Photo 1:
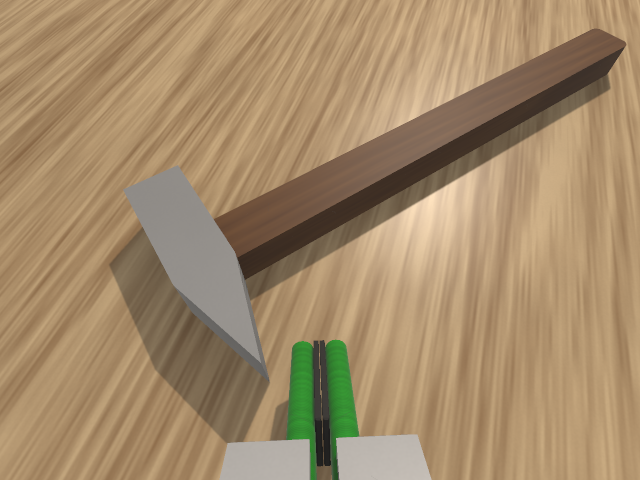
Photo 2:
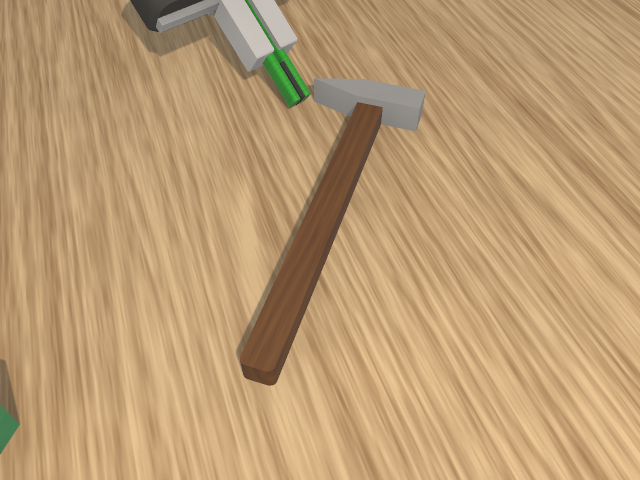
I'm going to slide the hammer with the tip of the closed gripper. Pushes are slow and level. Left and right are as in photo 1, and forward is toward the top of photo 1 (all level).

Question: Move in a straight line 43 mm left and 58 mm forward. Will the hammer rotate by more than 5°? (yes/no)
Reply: yes
